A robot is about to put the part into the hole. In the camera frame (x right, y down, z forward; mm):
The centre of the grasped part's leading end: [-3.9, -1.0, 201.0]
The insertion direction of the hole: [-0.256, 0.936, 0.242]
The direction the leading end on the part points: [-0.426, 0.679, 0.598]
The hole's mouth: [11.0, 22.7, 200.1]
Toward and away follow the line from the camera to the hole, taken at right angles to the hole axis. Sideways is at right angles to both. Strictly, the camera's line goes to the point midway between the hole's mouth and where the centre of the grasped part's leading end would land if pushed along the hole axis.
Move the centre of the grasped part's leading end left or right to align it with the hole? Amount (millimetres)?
20.8 mm right

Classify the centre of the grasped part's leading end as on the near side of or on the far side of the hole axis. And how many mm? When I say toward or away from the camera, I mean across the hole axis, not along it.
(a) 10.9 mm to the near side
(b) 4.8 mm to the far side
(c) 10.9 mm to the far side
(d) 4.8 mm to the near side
b

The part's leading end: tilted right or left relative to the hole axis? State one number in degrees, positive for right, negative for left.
-14.1

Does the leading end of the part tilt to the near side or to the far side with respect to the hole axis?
Far side
